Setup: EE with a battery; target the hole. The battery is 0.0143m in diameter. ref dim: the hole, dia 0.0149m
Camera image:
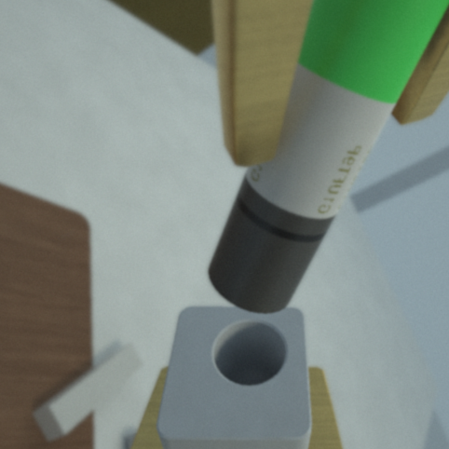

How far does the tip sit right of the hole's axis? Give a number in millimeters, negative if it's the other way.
0
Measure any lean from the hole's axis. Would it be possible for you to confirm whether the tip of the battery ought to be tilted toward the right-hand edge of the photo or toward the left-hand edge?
It ought to be tilted toward the right-hand edge.
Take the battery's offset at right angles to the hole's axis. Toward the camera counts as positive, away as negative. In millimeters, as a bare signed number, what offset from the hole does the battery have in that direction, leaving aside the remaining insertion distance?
4
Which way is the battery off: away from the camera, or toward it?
toward
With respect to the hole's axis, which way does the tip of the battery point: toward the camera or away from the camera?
Toward
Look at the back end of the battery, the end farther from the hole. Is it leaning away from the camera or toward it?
Away
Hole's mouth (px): (250, 350)
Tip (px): (250, 282)
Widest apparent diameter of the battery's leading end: 89 px
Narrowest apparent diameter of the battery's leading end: 54 px
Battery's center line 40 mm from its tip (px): (363, 35)
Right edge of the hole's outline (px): (285, 348)
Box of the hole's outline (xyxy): [213, 320, 285, 384]
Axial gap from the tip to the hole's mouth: 26 mm
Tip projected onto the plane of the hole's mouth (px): (251, 369)
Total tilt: 22°
